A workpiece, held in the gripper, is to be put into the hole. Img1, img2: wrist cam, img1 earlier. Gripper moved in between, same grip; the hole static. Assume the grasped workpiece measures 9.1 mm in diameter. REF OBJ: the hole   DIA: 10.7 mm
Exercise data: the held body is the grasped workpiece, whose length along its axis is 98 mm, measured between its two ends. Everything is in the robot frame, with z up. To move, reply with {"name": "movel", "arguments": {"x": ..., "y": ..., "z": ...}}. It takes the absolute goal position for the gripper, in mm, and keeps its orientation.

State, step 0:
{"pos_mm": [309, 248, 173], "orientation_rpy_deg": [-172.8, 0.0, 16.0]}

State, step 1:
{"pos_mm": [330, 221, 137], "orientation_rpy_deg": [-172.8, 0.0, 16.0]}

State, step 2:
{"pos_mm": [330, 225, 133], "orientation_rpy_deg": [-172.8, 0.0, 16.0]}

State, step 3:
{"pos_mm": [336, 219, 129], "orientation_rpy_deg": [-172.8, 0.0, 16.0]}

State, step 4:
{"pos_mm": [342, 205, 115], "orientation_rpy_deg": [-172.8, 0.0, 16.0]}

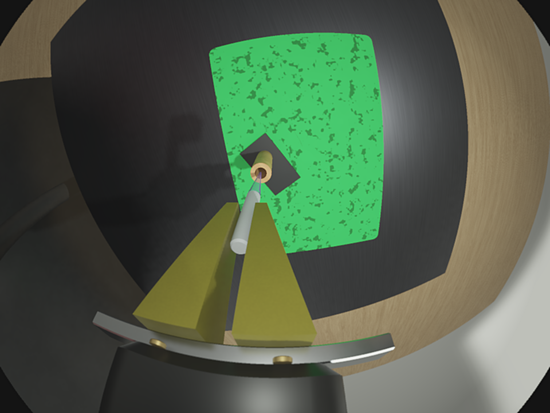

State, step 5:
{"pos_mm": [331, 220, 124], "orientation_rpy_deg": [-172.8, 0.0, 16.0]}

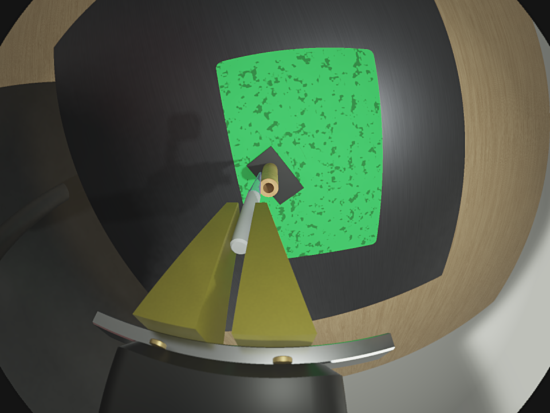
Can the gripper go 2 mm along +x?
{"name": "movel", "arguments": {"x": 333, "y": 220, "z": 124}}
